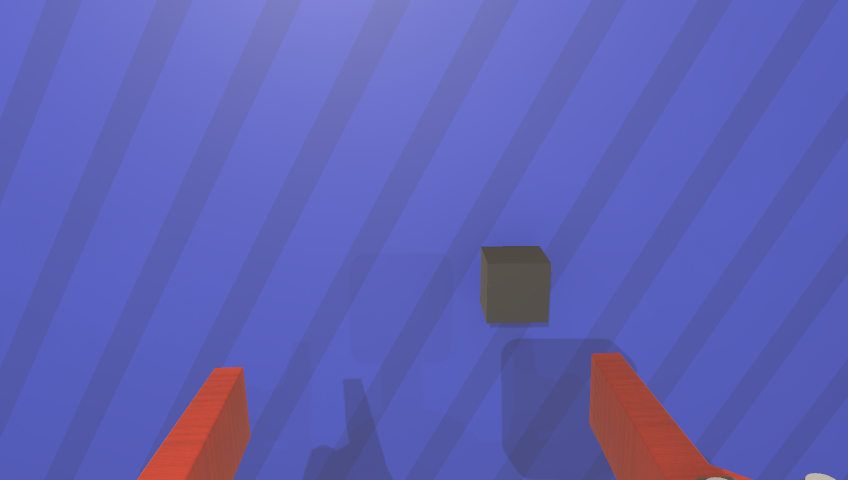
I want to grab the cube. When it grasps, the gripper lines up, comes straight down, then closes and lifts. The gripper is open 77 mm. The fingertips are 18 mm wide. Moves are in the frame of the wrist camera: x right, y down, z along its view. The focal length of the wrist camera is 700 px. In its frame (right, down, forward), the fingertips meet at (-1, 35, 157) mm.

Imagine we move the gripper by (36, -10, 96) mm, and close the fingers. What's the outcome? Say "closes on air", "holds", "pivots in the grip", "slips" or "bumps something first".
closes on air

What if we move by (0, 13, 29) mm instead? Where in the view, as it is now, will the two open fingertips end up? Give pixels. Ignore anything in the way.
(274, 428) and (564, 416)

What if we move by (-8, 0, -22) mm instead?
(173, 429) and (574, 414)

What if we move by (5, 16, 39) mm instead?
(299, 428) and (574, 417)

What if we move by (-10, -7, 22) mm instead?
(229, 353) and (530, 342)

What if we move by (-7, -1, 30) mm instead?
(250, 372) and (538, 361)
